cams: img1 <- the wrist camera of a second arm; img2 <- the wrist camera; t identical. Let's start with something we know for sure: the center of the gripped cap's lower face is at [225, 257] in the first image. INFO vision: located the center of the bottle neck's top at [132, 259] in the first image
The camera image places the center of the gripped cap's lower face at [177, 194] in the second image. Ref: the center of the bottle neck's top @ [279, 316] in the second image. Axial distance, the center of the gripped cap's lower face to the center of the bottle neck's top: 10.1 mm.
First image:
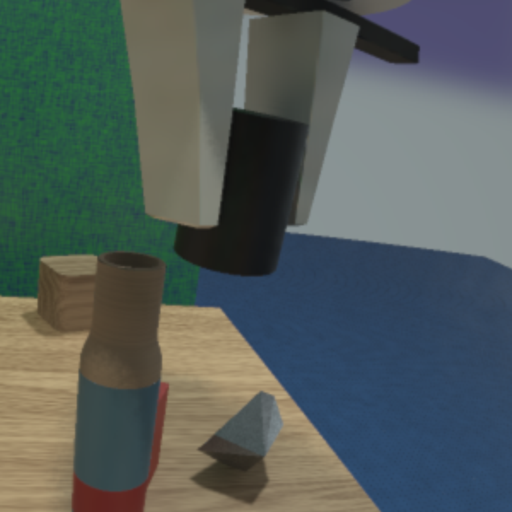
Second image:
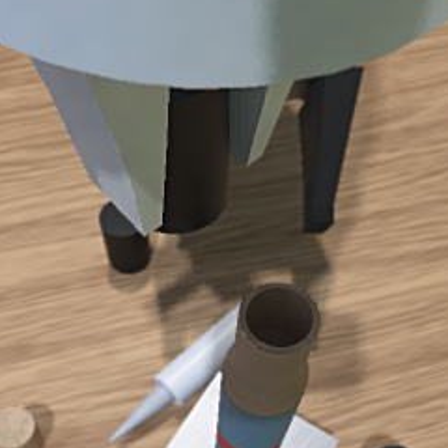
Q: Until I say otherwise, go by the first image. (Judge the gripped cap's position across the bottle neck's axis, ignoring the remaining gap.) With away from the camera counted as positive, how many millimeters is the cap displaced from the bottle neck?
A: -25.7 mm

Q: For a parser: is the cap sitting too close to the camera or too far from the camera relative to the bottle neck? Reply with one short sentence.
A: It is too close to the camera.

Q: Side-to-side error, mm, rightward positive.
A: 22.0 mm

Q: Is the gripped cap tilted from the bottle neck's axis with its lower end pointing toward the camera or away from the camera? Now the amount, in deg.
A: away, 3°

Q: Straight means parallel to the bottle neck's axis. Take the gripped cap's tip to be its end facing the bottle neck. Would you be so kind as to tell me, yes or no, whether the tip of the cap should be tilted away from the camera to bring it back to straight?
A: No

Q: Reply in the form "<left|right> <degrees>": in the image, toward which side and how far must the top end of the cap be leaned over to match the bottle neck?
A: left 3
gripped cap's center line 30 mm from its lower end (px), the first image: [253, 122]
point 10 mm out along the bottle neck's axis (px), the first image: [136, 223]
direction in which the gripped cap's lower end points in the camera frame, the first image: [-0.18, 0.91, 0.37]
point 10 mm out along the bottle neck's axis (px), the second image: [285, 292]
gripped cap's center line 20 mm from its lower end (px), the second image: [169, 116]
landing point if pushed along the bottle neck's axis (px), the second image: [179, 224]
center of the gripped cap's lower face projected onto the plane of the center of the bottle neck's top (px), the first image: [218, 301]

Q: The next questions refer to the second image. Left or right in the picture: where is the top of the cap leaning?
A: Left

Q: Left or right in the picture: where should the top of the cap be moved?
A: Right

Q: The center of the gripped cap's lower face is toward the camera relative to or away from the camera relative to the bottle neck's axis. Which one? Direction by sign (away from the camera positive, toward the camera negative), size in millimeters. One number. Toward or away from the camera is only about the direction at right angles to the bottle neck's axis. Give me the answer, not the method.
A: +23.2

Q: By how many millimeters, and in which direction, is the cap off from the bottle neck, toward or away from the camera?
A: 23.2 mm away from the camera

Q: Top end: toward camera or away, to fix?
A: toward
